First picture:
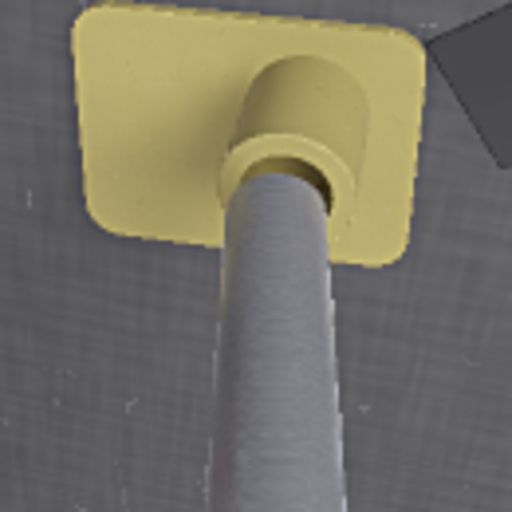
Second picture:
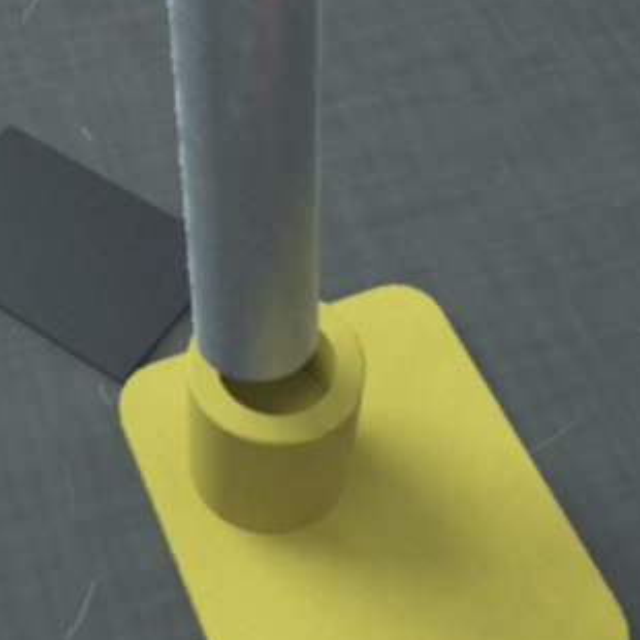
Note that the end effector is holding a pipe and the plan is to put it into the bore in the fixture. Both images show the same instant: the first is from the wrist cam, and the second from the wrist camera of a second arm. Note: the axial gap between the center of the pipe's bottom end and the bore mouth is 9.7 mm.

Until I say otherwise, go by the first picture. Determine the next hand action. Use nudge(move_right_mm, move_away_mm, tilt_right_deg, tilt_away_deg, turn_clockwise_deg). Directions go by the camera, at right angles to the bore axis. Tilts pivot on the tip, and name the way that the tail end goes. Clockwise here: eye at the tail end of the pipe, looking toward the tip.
nudge(0.8, 3.3, -9, 1, 0)
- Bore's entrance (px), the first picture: (285, 195)
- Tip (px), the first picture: (275, 214)
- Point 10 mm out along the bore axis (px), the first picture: (276, 232)
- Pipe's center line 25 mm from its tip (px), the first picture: (275, 329)
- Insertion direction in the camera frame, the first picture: [0.16, -0.47, 0.87]
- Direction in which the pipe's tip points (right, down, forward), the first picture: [0.00, -0.48, 0.88]
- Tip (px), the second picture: (256, 332)
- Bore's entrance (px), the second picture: (276, 362)
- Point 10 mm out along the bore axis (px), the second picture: (279, 321)
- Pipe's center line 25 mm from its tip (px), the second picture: (251, 191)
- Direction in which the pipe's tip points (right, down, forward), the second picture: [0.05, 0.77, 0.64]
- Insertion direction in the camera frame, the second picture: [0.00, 0.66, 0.75]
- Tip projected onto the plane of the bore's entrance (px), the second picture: (254, 371)
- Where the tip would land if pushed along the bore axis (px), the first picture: (284, 178)
